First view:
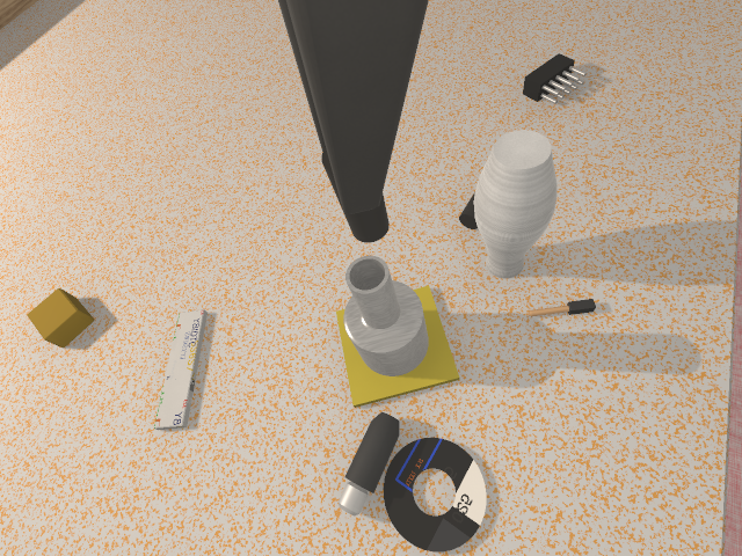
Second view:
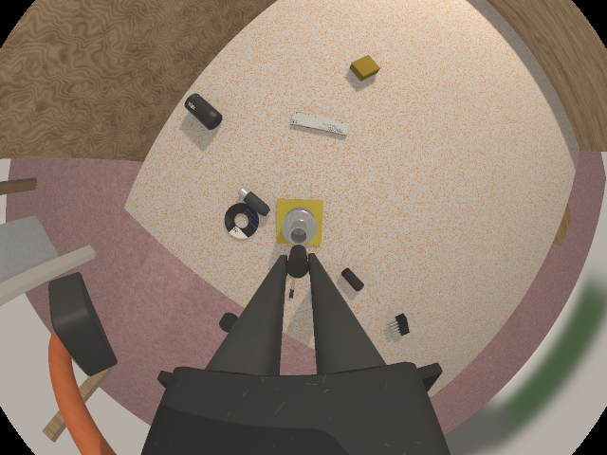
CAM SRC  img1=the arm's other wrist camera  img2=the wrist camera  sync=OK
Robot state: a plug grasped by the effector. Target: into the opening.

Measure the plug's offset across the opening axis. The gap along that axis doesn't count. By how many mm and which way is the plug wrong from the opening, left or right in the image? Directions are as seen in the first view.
8.2 mm right

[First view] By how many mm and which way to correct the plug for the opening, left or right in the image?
8.2 mm left

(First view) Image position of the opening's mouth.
[367, 274]

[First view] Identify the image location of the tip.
[370, 227]

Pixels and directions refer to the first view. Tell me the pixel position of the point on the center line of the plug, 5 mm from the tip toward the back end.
[368, 219]

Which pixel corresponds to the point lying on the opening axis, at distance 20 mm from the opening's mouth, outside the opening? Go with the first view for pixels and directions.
[357, 250]

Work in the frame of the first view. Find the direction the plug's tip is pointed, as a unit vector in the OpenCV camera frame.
[0.19, 0.51, 0.84]

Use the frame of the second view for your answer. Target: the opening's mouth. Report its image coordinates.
[298, 235]

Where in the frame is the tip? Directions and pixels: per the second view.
[298, 252]

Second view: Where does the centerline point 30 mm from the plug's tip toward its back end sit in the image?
[297, 263]

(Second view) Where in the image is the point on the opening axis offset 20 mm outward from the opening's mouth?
[298, 240]

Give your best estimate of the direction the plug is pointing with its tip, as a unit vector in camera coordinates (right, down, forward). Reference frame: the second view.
[0.00, -0.20, 0.98]

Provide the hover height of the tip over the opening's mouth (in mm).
32.2 mm

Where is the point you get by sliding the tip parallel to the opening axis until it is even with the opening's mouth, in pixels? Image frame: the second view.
[298, 243]

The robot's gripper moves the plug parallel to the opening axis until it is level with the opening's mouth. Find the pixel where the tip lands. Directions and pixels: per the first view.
[383, 268]
